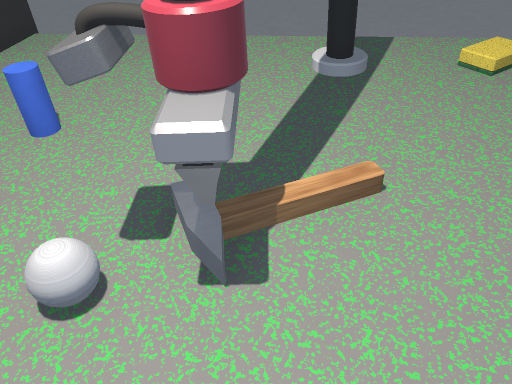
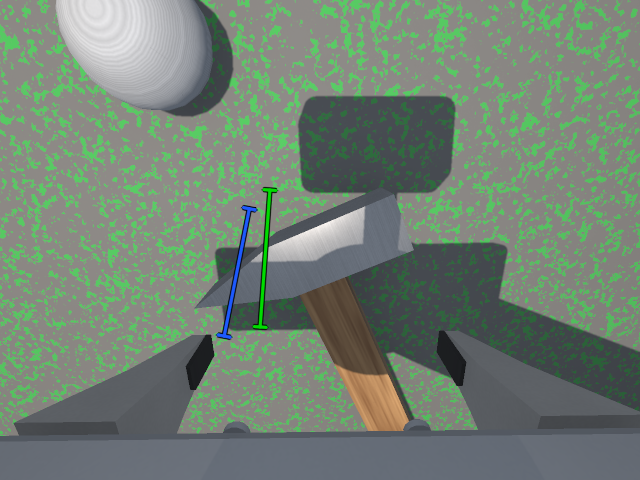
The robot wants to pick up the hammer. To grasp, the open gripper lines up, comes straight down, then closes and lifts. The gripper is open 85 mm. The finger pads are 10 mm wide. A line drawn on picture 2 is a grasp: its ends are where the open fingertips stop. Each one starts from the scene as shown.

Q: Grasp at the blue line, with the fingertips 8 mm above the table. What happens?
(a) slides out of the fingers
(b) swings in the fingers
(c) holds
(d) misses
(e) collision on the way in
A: b

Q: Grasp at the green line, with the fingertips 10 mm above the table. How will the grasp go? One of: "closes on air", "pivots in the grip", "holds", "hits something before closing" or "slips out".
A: pivots in the grip
